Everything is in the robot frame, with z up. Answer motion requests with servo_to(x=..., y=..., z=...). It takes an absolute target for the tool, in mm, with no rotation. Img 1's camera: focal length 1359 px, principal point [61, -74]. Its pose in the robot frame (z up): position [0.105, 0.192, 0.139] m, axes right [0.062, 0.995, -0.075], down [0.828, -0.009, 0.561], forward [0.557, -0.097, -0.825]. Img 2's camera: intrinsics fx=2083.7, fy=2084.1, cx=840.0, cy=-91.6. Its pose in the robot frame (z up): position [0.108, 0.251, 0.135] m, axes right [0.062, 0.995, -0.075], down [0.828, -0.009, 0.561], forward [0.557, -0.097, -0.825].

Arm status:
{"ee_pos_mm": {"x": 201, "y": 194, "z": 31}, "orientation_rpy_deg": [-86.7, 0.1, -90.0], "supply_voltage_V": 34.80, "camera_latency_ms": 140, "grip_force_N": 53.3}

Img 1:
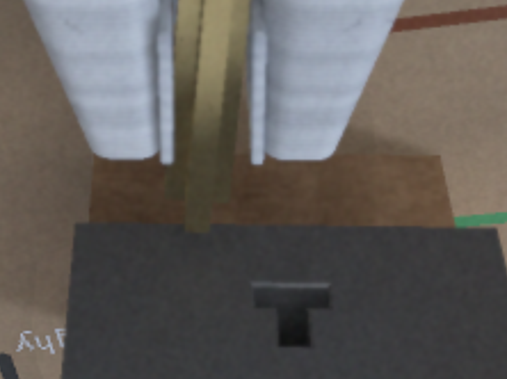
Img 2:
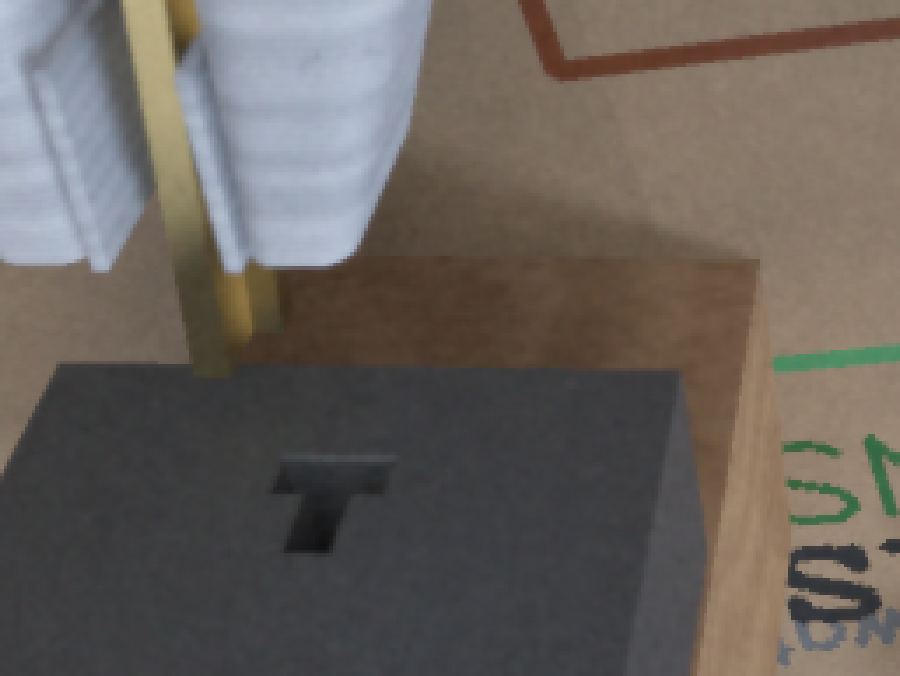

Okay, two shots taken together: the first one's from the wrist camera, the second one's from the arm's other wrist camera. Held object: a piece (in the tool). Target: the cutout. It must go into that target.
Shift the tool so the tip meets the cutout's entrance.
servo_to(x=204, y=204, z=43)
